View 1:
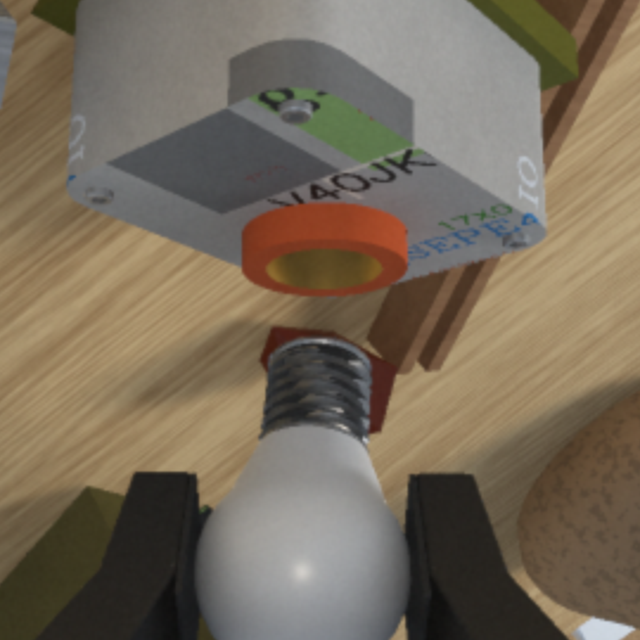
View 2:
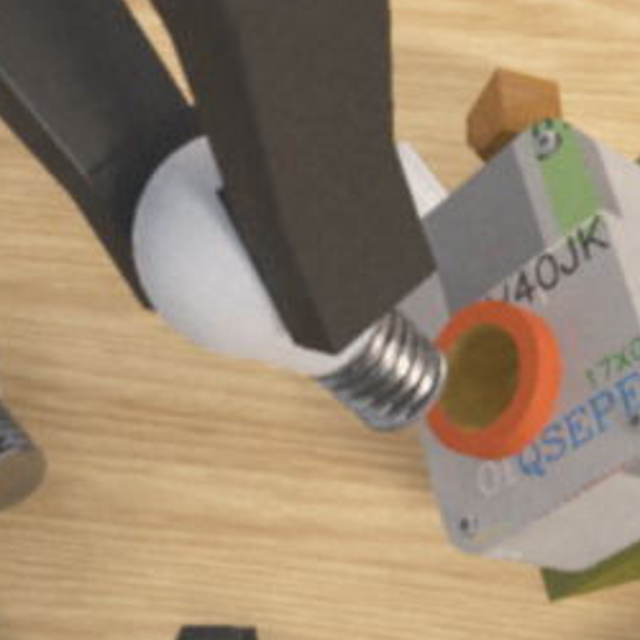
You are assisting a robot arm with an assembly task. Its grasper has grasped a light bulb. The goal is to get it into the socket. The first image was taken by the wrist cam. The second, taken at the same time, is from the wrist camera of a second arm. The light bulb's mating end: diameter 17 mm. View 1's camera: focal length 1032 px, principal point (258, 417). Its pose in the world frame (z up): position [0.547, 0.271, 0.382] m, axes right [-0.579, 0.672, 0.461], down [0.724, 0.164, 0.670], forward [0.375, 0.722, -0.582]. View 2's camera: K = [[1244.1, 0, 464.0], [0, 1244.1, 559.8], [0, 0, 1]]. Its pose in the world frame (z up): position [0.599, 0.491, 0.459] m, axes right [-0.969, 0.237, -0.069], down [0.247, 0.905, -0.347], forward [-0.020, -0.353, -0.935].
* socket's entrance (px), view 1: (324, 270)
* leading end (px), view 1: (320, 365)
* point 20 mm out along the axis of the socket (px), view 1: (324, 393)
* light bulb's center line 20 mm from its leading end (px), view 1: (310, 473)
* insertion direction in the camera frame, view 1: [0.01, -0.98, 0.21]
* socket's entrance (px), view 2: (478, 377)
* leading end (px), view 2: (407, 390)
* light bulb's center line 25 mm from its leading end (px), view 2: (301, 295)
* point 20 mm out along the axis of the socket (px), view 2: (391, 348)
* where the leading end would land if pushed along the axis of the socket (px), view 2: (467, 408)
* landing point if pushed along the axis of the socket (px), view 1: (320, 281)
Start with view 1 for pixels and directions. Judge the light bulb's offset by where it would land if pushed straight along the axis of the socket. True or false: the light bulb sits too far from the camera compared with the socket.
True
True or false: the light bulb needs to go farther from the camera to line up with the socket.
False
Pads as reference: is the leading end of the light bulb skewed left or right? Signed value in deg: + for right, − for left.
4
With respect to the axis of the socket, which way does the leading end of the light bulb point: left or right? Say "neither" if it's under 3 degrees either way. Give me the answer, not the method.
right
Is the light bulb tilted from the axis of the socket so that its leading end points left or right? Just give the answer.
right
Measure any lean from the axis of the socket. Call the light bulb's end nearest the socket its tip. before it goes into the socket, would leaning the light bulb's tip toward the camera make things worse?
no
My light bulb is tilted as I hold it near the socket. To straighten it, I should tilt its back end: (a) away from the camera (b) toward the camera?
a
